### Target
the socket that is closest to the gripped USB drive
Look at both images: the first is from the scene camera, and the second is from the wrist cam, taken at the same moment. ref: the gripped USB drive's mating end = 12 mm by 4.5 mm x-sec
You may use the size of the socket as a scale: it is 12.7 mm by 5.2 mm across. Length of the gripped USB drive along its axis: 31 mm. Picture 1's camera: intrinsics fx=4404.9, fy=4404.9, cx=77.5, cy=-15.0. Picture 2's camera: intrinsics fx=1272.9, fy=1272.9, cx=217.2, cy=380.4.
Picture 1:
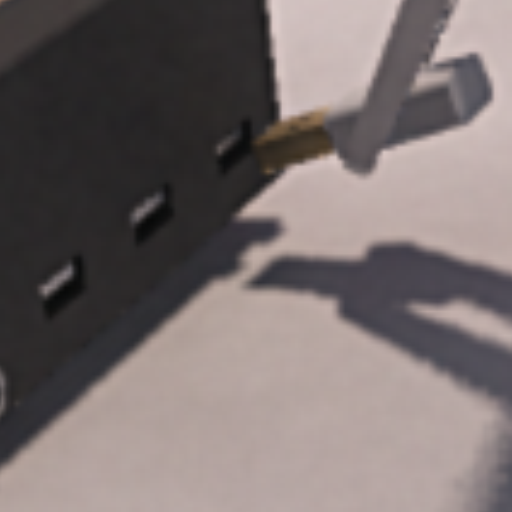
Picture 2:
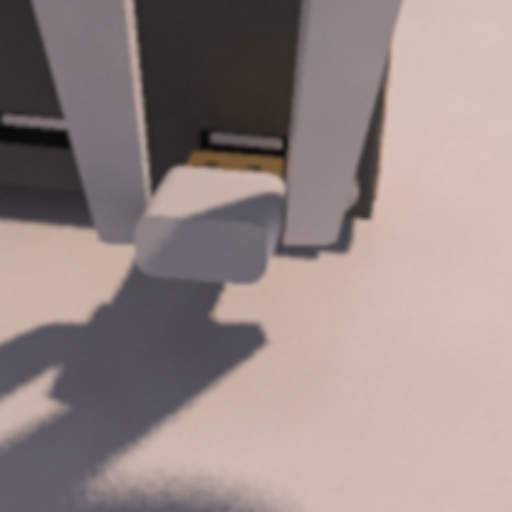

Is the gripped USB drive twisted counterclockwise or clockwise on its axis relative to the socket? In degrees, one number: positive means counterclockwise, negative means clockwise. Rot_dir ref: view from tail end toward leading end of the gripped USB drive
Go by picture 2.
0
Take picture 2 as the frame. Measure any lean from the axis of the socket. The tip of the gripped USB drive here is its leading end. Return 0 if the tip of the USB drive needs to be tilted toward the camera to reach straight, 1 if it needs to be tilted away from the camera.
0
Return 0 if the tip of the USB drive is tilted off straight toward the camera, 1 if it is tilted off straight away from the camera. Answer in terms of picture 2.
1
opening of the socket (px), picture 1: x=235, y=146
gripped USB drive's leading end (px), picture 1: x=270, y=147
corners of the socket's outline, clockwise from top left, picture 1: x=216, y=142, x=250, y=115, x=254, y=150, x=220, y=178
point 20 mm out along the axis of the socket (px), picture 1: x=368, y=149
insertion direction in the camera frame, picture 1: [-0.91, 0.00, 0.42]
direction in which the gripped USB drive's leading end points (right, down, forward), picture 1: [-0.85, 0.27, 0.45]
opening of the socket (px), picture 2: x=245, y=149
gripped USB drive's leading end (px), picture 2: x=237, y=171
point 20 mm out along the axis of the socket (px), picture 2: x=219, y=234
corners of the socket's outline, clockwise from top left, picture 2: x=198, y=128, x=292, y=137, x=291, y=170, x=199, y=162
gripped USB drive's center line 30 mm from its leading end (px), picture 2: x=202, y=246
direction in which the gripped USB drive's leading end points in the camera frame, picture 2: [0.14, -0.42, 0.89]
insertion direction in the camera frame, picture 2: [0.17, -0.66, 0.73]
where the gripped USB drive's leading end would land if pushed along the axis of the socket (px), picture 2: x=244, y=149
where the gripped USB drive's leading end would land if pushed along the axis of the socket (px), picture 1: x=234, y=146
